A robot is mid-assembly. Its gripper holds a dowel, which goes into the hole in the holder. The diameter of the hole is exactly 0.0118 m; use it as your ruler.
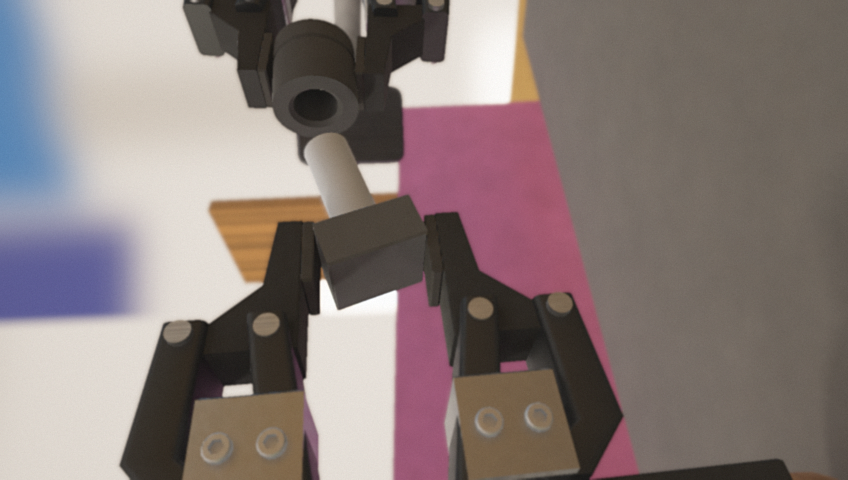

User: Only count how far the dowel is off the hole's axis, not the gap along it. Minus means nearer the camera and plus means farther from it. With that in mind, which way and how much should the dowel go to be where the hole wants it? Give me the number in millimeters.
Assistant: -0.9 mm
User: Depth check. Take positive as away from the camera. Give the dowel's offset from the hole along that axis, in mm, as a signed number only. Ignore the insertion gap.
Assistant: +0.9
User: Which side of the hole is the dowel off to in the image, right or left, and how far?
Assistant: Right, 2.2 mm
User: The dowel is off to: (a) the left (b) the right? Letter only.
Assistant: b
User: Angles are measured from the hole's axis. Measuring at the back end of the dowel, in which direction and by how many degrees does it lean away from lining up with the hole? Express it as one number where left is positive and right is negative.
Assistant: -15.9°
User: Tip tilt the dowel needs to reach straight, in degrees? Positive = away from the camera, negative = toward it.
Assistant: -3.5°
